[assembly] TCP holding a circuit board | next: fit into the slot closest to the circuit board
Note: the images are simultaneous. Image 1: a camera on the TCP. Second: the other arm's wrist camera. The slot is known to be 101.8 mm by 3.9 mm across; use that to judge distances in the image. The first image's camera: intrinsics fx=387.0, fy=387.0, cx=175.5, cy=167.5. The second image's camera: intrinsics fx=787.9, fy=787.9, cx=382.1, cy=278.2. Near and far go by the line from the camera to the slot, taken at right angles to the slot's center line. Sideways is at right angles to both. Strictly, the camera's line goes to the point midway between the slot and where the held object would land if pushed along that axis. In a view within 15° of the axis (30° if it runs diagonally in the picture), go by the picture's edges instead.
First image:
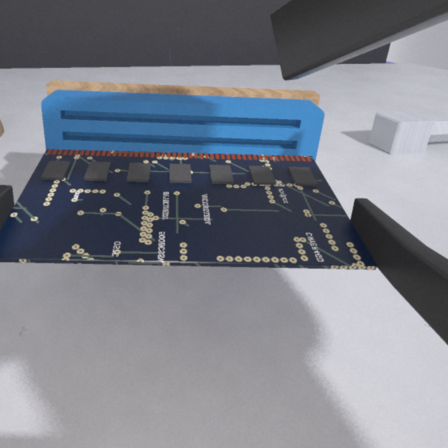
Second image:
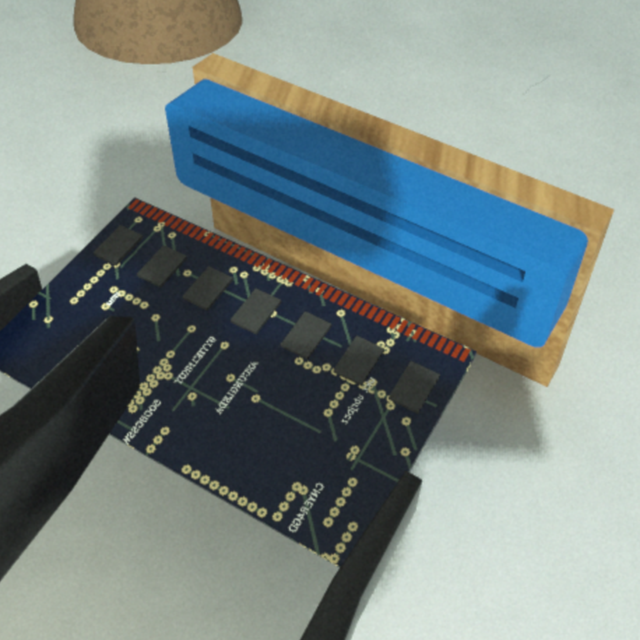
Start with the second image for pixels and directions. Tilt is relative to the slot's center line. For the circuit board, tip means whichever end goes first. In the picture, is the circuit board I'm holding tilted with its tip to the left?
Yes

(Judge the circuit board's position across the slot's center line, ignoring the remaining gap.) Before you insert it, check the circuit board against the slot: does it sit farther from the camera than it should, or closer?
Closer

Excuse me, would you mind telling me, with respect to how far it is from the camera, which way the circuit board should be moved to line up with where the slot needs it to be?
Farther from the camera

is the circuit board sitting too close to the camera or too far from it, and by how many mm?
too close to the camera, 2.6 mm

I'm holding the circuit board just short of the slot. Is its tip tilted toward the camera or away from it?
Toward the camera.

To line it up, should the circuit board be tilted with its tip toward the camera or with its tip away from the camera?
Tilt it 6° with its tip away from the camera.

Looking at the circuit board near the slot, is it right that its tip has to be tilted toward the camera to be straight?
No
